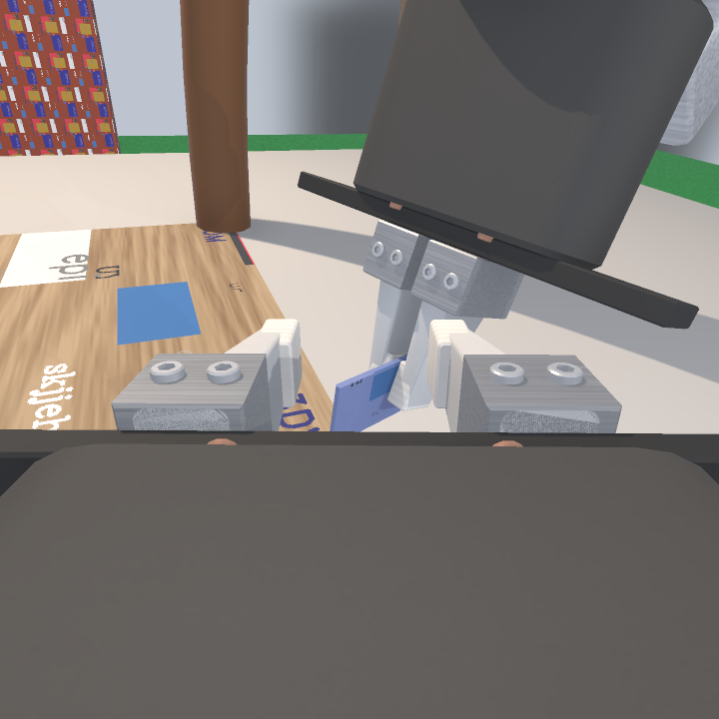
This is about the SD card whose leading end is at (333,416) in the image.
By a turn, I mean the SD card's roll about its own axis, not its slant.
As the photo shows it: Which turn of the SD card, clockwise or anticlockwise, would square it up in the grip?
anticlockwise
